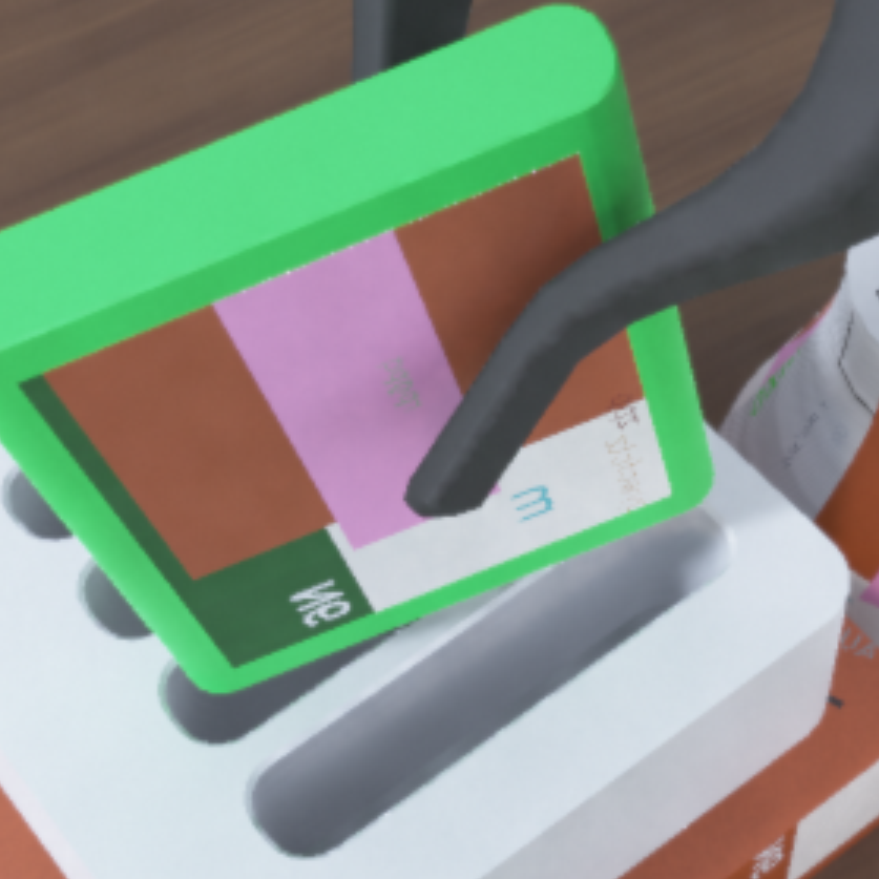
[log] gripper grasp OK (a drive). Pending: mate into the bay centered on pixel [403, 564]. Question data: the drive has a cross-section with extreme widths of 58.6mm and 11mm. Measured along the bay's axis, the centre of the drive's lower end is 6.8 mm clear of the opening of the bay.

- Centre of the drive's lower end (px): (444, 558)
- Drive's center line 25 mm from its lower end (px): (389, 446)
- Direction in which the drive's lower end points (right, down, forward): [0.25, 0.47, 0.85]
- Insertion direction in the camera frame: [0.09, 0.56, 0.82]
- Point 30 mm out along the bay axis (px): (384, 402)
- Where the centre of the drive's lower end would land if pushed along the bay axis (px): (447, 591)
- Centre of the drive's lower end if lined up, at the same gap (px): (399, 530)
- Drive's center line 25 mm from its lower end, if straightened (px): (431, 420)
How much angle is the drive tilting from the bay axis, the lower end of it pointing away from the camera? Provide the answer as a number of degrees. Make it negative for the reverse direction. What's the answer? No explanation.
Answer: 4.8
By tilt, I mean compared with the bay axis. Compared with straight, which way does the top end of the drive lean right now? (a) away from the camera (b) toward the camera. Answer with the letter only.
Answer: b
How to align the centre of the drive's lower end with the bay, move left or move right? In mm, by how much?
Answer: 4.4 mm left
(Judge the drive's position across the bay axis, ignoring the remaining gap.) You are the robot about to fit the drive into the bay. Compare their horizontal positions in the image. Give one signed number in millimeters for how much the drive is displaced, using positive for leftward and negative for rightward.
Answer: -4.4 mm
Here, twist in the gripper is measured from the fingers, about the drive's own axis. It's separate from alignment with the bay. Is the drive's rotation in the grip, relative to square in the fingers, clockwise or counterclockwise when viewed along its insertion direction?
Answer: Clockwise
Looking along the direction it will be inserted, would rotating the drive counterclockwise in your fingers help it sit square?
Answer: Yes
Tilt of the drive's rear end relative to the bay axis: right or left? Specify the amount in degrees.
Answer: 9.9° left
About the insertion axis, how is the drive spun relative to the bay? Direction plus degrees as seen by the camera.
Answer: CW 20.0°
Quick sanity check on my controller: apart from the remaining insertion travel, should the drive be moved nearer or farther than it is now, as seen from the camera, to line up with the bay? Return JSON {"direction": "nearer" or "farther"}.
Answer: {"direction": "farther"}
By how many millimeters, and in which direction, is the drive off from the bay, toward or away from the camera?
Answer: 4.0 mm toward the camera
